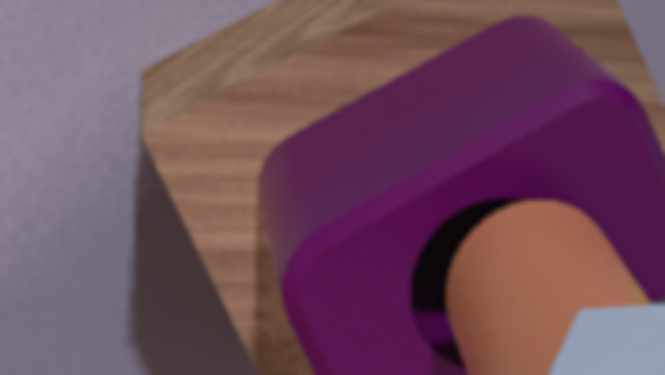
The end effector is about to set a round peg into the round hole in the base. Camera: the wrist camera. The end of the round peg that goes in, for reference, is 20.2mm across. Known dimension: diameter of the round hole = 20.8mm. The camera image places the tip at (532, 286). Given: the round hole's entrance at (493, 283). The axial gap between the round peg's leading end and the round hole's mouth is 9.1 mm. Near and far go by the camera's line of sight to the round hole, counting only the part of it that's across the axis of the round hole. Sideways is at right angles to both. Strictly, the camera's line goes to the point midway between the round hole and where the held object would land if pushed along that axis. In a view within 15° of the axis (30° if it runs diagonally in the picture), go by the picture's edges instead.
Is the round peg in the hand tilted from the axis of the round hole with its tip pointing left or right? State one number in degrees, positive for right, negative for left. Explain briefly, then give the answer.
Tip at (532, 286)
10 mm back along its center line: (549, 322)
If it were straight, that would be at (553, 320)
The difference has a component of 4.0 px left
At about 9.37 px/mm, that's 4.0 / 9.37 = 0.4 mm
Its rear end leans asin(0.4 / 10) = 2° that way, so its tip points right
Answer: 2
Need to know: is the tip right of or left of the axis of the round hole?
right
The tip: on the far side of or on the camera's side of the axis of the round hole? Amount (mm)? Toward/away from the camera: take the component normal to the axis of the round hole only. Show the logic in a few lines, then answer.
Tip at (532, 286), round hole at (493, 283)
Gap along the axis ≈ 9.1 mm
Pushed straight in, it lands at (514, 259)
Its miss has a component of 7.2 px towards the camera
Scale that way ≈ 7.67 px/mm
Offset = 7.2 / 7.67 = 0.9 mm
Answer: 0.9 mm to the camera's side
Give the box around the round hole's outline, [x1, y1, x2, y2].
[409, 198, 575, 369]
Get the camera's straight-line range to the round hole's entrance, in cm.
20.7 cm
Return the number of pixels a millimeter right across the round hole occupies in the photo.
8.6
